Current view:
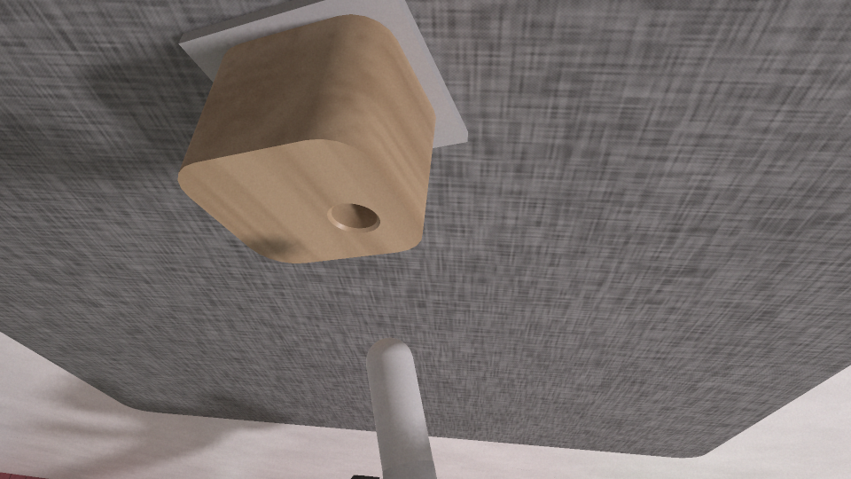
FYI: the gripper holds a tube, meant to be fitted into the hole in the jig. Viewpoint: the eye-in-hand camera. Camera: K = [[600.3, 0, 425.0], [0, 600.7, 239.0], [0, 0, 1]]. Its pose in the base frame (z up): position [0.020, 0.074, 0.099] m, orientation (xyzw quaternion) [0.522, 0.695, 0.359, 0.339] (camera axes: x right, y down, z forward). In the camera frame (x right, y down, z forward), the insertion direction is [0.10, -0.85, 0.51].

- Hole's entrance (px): (353, 218)
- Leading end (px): (385, 340)
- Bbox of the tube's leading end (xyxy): [375, 335, 396, 344]
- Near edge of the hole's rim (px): (354, 206)
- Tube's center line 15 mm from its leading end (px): (399, 420)
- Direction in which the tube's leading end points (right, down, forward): [-0.20, -0.84, 0.51]
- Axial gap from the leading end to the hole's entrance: 23.5 mm
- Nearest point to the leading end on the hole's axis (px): (333, 327)
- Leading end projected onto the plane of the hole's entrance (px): (400, 233)
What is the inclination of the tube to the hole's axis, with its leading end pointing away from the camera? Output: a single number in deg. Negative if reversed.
+3
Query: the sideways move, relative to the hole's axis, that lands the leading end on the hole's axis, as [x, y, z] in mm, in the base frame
[-1.9, -10.0, 0.0]
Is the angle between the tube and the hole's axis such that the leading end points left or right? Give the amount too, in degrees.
17° left
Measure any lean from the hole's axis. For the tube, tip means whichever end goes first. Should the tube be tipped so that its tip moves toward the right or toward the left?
Its tip should move toward the right.
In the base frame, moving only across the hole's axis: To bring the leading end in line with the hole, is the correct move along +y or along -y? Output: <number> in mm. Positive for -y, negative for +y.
+10.0
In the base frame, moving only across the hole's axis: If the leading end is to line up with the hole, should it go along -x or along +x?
-x
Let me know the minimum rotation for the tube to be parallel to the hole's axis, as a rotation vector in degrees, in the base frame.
[16, 4, 0]
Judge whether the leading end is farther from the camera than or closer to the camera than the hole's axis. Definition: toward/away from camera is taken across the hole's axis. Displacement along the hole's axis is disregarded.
Farther
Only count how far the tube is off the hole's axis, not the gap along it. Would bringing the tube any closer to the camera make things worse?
No
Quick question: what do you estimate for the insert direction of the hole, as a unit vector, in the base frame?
[0.00, 0.00, -1.00]
